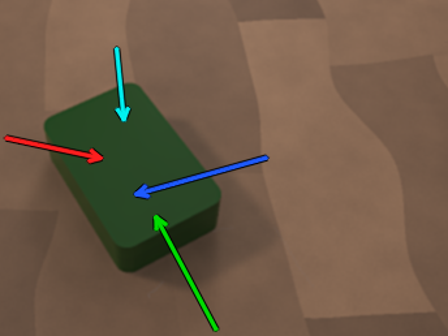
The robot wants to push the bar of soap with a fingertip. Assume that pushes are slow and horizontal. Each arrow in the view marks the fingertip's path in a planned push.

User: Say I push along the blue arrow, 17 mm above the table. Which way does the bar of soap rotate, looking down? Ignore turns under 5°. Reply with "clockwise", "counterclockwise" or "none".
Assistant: clockwise
